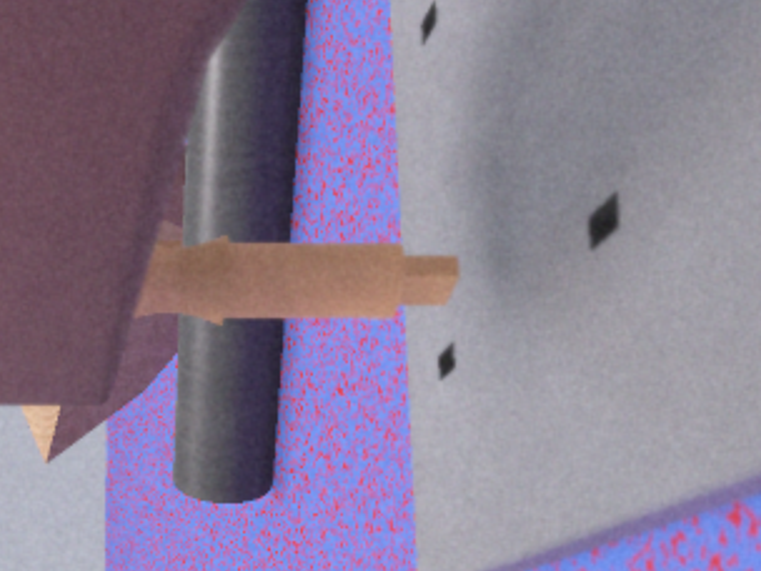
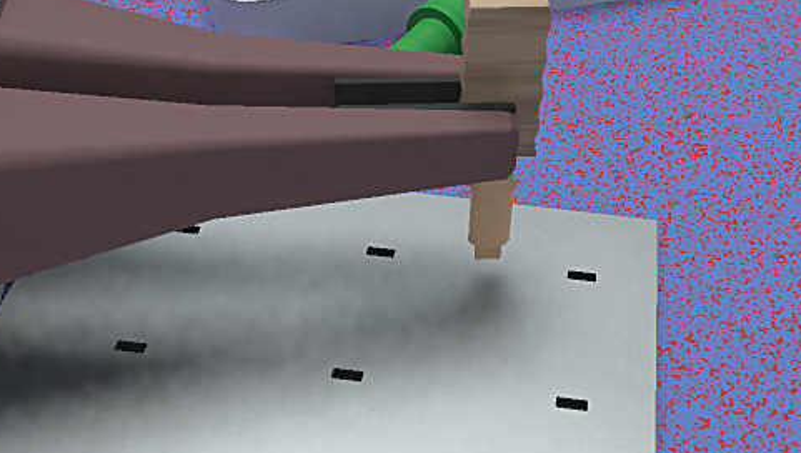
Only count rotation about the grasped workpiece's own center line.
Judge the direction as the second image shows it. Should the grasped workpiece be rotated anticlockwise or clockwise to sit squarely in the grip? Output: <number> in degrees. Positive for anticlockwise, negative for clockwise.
0.0
